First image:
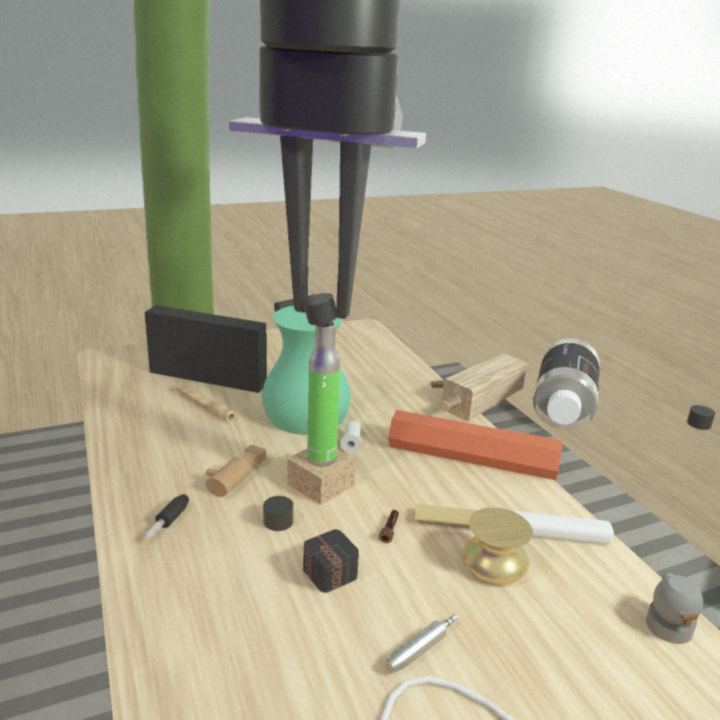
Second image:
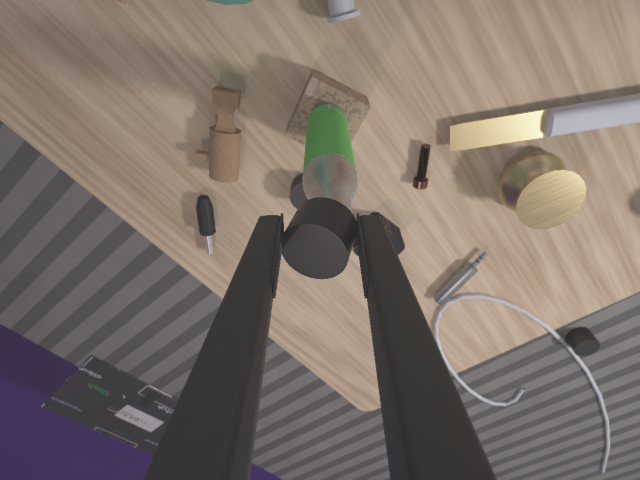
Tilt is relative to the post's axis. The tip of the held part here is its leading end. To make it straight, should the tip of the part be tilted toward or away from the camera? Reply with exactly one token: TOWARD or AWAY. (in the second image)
AWAY
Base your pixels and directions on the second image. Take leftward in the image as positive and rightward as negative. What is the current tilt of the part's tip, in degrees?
-15.5°
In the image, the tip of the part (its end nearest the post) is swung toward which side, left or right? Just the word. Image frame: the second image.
right
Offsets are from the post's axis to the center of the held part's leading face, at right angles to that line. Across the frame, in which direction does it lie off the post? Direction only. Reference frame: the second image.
left
